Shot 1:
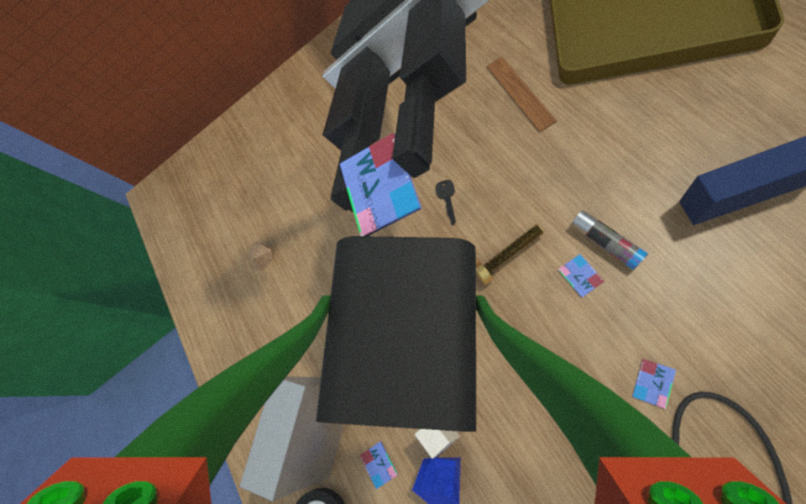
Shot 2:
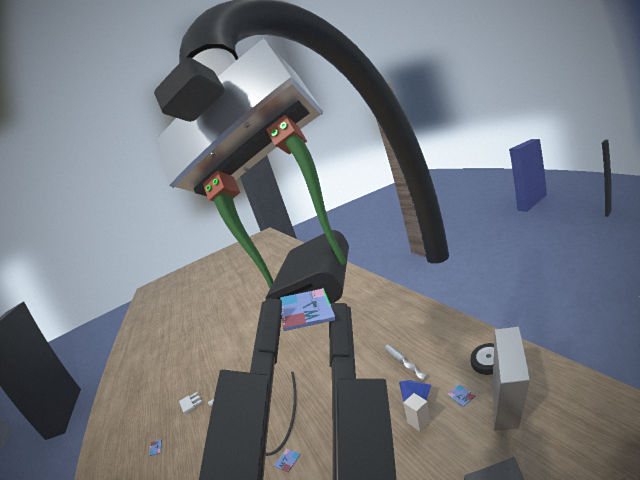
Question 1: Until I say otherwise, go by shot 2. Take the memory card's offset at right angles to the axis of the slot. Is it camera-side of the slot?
Yes.
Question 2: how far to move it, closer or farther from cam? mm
farther, 5.9 mm
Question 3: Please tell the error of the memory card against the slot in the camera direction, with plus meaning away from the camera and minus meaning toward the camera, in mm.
-5.9 mm
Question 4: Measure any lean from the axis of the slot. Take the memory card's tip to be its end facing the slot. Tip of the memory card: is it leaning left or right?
Left.
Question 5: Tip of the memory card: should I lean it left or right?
Right.
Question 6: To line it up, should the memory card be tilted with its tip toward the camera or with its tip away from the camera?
Tilt it 15° with its tip toward the camera.
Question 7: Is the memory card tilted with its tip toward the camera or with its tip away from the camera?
It's tilted 15° with its tip away from the camera.
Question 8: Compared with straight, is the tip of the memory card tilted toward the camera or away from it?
The tip is tilted 15° away from the camera.
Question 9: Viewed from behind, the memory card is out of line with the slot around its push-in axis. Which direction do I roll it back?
Counterclockwise
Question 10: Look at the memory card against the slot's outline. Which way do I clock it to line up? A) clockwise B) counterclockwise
B
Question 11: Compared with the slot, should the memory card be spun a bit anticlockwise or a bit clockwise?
anticlockwise
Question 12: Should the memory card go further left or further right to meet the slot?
left
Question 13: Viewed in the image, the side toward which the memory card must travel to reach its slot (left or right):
Left
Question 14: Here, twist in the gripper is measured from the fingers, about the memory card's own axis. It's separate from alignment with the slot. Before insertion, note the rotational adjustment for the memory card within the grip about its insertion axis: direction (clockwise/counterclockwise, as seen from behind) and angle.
Clockwise, 14°
